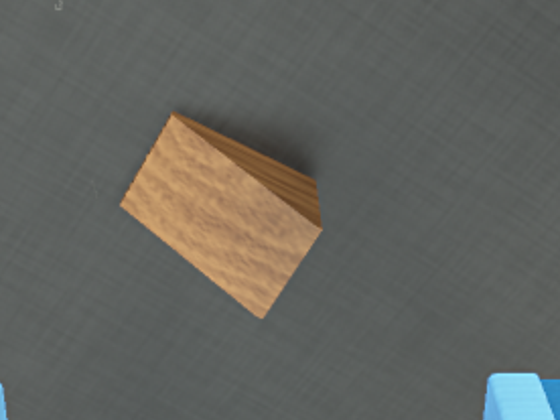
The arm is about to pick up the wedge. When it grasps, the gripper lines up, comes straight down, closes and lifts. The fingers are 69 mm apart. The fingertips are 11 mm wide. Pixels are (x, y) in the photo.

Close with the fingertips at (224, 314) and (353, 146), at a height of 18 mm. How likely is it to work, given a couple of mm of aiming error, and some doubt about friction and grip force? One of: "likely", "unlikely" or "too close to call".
likely
